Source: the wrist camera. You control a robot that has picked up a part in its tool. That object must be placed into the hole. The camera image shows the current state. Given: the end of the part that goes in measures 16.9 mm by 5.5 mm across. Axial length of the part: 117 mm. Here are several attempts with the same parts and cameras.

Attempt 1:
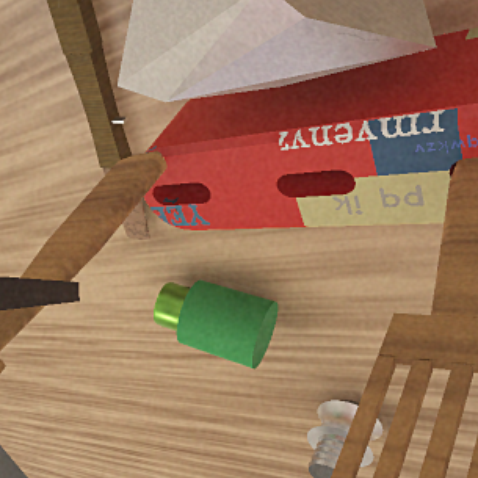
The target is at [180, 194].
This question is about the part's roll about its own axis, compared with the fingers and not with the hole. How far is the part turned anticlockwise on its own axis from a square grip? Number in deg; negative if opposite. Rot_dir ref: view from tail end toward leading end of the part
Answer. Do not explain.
2
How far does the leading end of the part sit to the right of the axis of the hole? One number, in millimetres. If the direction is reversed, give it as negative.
-14
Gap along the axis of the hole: 0 mm

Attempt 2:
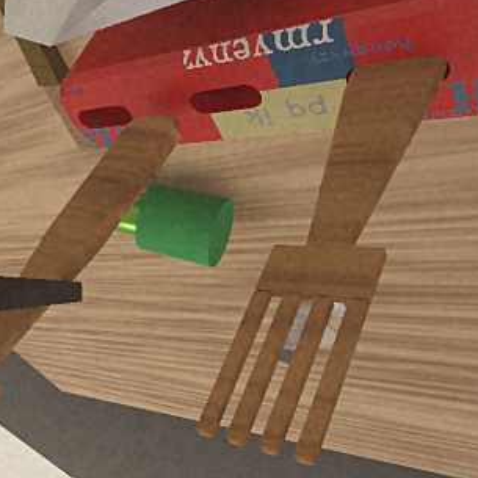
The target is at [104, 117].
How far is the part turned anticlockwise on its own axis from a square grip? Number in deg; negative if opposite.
-4
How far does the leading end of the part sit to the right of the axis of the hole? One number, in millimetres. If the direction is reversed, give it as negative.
14
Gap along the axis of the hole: 4 mm

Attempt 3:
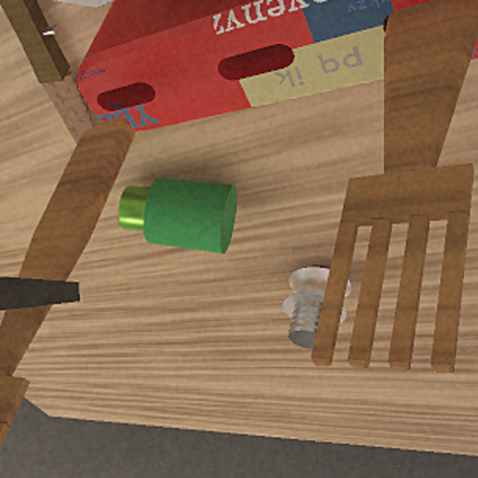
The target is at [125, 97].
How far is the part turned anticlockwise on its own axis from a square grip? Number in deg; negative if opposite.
0
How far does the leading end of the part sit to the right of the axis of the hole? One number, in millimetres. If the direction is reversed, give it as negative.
0
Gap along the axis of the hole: 11 mm

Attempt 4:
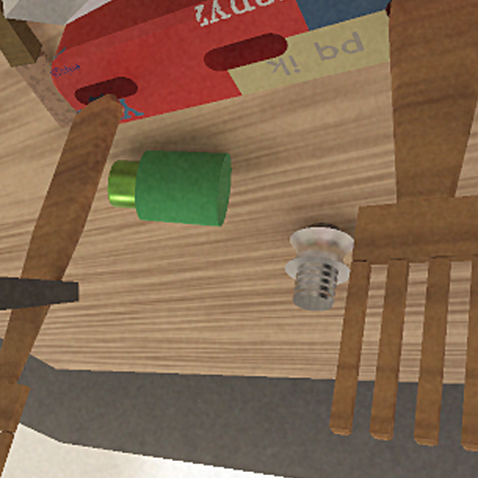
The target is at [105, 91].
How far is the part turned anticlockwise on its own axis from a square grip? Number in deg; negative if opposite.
13
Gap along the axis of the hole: 1 mm

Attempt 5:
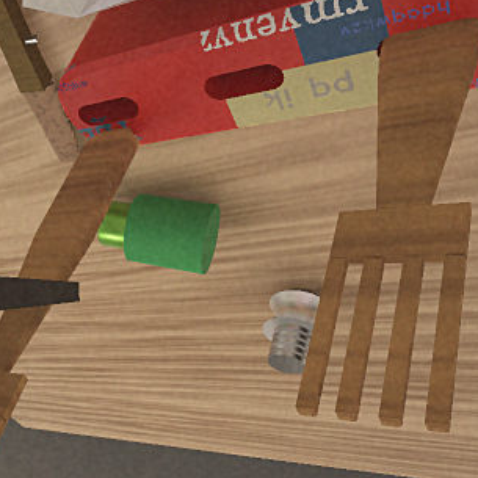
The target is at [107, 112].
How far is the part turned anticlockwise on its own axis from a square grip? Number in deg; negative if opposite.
-3
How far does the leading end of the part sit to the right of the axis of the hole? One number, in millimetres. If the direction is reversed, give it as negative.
5
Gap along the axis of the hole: 0 mm

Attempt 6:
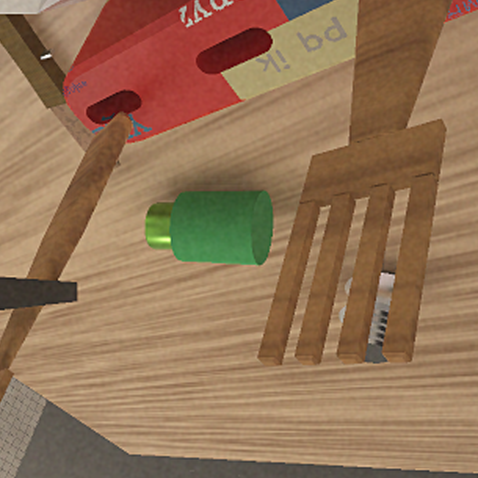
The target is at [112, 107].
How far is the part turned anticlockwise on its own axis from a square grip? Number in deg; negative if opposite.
27
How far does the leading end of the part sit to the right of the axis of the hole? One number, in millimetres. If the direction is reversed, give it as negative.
3
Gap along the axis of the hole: 2 mm

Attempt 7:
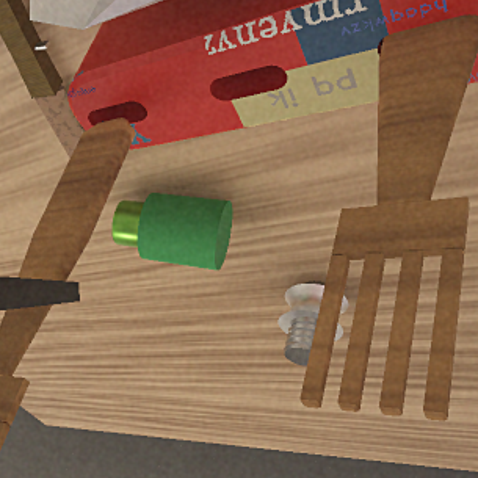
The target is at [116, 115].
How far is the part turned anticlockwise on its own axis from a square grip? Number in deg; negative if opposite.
0
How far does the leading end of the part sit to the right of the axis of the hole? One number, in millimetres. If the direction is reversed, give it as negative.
0
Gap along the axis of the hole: 4 mm
